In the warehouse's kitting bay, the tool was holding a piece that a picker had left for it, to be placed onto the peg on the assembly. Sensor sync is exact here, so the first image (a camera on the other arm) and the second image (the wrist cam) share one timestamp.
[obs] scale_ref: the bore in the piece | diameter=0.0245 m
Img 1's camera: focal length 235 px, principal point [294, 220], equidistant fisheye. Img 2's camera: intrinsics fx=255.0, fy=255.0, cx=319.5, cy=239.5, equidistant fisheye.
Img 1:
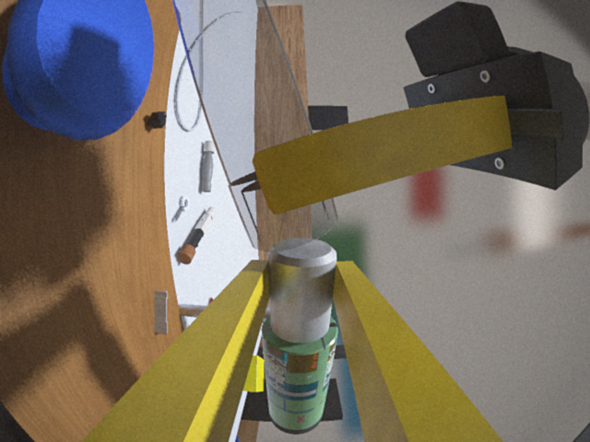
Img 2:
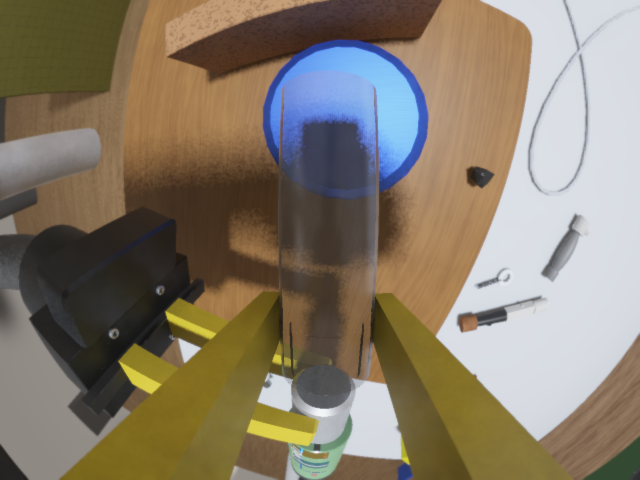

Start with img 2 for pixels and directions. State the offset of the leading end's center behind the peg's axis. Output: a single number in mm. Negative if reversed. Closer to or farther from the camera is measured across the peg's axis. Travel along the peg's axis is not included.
3.3

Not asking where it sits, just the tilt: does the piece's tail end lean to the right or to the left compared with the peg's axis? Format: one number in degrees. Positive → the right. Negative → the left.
-4

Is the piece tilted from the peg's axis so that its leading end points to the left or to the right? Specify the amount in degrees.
Right, 4°

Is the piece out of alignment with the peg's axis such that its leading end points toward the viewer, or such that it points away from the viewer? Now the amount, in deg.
Toward, 19°

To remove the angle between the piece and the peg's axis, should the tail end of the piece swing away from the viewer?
No

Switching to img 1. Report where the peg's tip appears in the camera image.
[302, 247]

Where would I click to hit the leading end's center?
[293, 228]

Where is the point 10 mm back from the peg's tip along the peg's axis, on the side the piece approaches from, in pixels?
[303, 219]

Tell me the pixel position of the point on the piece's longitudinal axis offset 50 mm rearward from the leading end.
[245, 84]

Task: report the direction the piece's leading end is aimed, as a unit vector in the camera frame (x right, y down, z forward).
[0.30, 0.90, 0.33]

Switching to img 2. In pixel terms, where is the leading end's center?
[325, 368]

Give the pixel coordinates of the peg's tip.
[323, 385]

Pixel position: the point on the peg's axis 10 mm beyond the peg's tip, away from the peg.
[325, 370]

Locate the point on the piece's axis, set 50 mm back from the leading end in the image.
[328, 226]

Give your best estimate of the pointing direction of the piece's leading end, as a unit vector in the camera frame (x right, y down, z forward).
[-0.01, 0.99, 0.11]

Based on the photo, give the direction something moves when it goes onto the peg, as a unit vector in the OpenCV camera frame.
[-0.05, 0.90, 0.43]

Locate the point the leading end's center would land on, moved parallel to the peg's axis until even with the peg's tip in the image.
[324, 378]

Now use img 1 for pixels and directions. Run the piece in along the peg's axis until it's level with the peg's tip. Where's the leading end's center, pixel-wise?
[293, 247]

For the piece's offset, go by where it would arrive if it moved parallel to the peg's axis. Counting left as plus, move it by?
-3.2 mm

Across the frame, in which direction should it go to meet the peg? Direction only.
right
